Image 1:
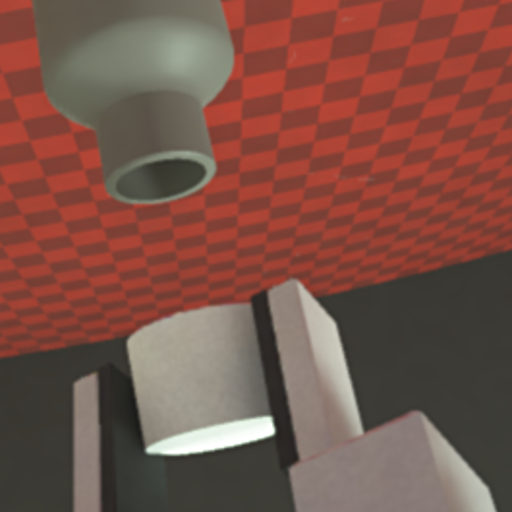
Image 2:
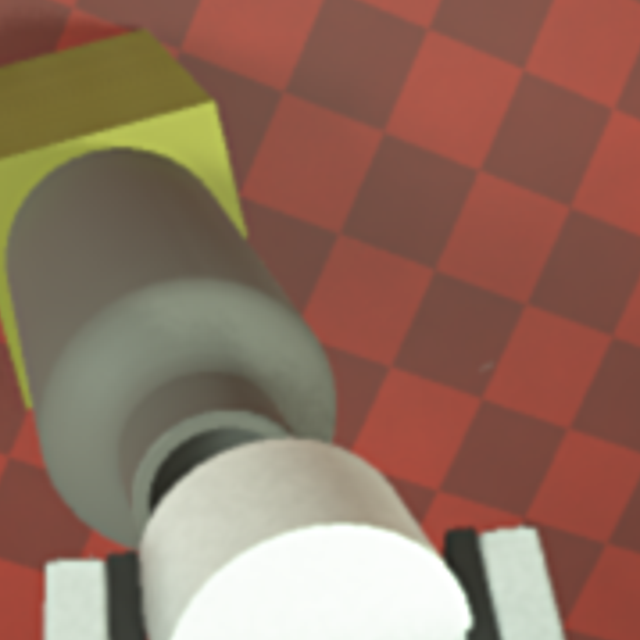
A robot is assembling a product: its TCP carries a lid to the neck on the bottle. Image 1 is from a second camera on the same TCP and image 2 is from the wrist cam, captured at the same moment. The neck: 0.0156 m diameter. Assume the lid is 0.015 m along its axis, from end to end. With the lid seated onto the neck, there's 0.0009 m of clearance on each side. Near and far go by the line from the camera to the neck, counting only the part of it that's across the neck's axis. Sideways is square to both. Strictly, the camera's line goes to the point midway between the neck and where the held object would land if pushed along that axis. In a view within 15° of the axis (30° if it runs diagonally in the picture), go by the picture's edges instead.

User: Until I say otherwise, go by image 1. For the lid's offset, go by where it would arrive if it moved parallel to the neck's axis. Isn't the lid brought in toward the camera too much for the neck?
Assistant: No
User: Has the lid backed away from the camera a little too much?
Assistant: Yes
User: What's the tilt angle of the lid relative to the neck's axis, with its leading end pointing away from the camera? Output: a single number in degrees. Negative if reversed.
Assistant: 0.0
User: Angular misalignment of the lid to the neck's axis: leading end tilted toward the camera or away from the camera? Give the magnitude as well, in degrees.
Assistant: 0.0°
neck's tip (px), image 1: [161, 180]
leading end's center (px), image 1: [202, 328]
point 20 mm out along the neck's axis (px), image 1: [188, 317]
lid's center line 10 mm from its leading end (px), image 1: [217, 400]
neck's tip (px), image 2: [223, 496]
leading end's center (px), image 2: [274, 565]
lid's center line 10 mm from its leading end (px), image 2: [305, 631]
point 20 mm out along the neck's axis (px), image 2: [272, 606]
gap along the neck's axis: 20.9 mm
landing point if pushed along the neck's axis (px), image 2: [222, 455]
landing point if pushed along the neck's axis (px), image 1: [173, 188]
